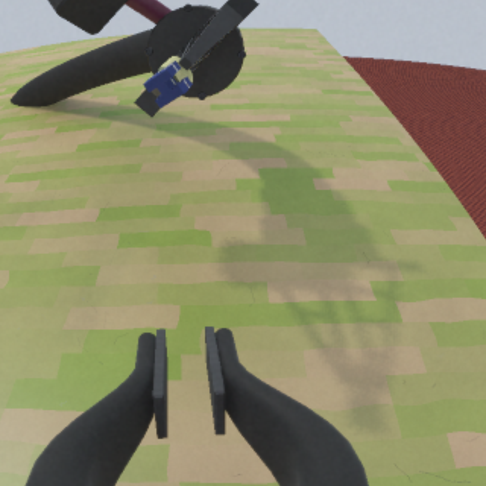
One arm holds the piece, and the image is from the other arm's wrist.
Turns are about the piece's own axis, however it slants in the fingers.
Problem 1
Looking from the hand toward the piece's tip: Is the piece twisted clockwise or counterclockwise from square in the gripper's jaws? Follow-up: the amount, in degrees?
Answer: Counterclockwise, 15°
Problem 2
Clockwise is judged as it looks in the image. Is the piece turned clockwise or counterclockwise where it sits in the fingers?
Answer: Clockwise
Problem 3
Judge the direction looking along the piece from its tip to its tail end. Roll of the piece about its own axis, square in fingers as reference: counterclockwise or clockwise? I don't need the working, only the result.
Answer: Clockwise
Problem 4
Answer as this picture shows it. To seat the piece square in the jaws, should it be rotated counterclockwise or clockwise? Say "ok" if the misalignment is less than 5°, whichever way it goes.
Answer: Counterclockwise
